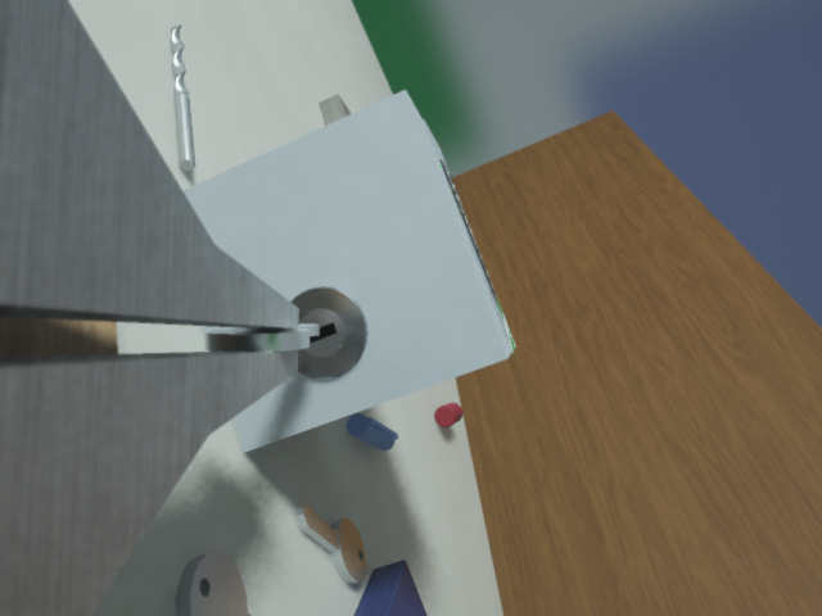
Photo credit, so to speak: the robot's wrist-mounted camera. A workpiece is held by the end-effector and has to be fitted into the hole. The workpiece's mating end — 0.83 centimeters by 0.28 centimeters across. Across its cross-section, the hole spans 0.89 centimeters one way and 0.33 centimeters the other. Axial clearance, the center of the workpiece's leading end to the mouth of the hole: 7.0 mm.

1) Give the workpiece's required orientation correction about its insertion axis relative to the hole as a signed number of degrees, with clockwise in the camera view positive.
-21°
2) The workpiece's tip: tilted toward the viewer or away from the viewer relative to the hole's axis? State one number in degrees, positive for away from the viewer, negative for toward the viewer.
+1
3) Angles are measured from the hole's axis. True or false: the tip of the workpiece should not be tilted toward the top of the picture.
True
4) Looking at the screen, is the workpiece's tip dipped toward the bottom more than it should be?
No
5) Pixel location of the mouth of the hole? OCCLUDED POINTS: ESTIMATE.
(321, 332)
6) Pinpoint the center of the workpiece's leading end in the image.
(310, 329)
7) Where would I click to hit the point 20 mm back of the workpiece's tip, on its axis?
(284, 334)
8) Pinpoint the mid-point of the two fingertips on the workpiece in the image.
(276, 339)
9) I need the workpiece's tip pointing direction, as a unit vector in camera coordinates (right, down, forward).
[0.17, -0.02, 0.99]
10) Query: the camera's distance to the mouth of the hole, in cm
18.0 cm
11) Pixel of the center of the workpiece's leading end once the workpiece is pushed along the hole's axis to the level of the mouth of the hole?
(319, 328)
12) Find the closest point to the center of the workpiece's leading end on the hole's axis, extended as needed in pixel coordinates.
(313, 333)
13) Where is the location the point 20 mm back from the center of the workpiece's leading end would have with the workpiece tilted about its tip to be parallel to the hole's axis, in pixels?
(282, 331)
